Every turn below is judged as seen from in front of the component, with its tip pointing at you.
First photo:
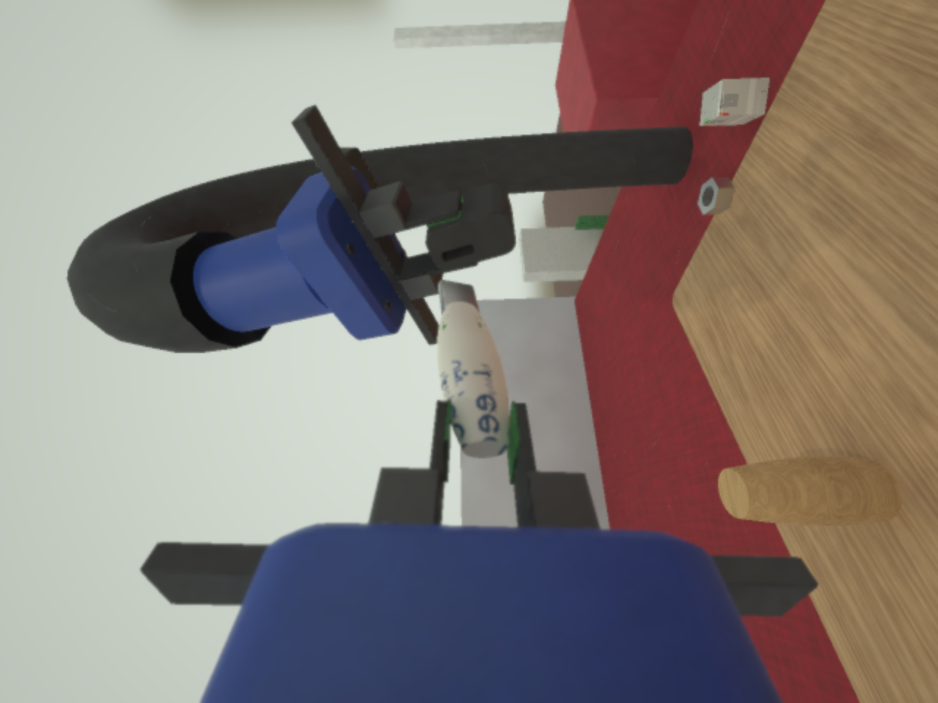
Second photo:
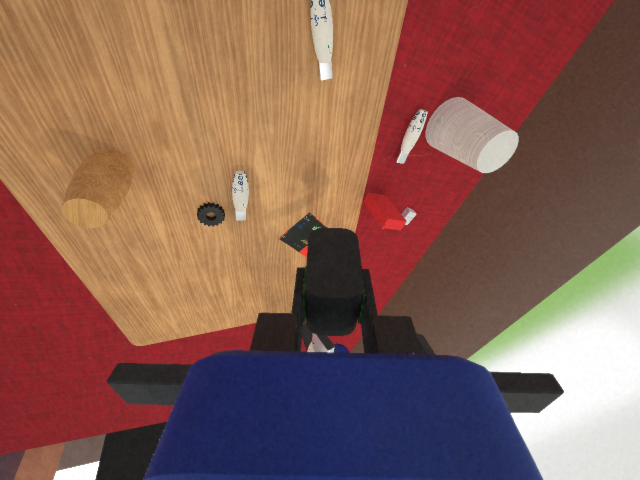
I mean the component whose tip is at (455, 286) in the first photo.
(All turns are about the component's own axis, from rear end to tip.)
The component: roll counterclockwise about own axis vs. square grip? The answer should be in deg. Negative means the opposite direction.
16

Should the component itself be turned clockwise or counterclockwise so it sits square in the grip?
Clockwise
